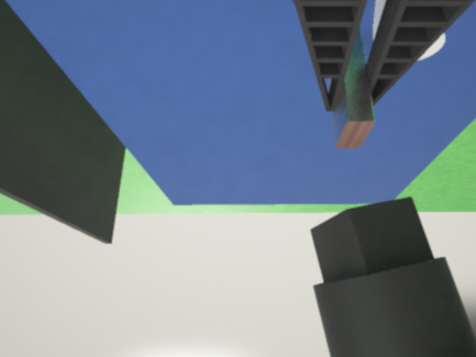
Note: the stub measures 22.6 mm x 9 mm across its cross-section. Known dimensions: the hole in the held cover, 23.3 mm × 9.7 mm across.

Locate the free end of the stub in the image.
(354, 135)
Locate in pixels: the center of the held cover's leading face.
(356, 214)
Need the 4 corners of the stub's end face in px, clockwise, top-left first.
(347, 121), (376, 121), (360, 148), (335, 148)
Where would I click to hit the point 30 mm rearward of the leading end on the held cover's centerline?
(389, 322)
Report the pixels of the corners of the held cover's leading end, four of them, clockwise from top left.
(308, 229), (346, 208), (414, 195), (364, 218)
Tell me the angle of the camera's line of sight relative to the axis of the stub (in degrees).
67.3°
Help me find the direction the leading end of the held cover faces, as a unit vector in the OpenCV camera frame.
[-0.20, -0.89, 0.41]
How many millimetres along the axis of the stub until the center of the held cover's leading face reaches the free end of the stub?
25.8 mm
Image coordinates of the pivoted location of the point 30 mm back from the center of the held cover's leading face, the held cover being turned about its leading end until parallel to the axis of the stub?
(369, 325)
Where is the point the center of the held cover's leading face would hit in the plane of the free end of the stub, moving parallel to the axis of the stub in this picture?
(347, 137)
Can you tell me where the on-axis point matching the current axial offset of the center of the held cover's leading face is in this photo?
(364, 213)
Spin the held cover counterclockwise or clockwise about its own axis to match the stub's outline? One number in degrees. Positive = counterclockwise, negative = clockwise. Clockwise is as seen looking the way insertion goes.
9.6
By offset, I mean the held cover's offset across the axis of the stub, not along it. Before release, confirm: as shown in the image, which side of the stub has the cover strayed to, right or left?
Left
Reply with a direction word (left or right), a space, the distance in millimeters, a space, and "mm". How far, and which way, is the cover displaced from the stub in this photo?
left 2.4 mm
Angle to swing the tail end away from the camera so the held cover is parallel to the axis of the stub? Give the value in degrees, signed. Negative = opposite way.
-7.2
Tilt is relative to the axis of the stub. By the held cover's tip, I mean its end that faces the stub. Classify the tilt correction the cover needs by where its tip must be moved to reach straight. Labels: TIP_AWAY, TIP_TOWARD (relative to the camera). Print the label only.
TIP_AWAY
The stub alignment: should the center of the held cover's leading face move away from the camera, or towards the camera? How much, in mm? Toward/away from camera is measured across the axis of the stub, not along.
Towards, 0.6 mm
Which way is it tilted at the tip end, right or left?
left
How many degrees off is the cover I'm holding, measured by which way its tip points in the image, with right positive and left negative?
-10.3°
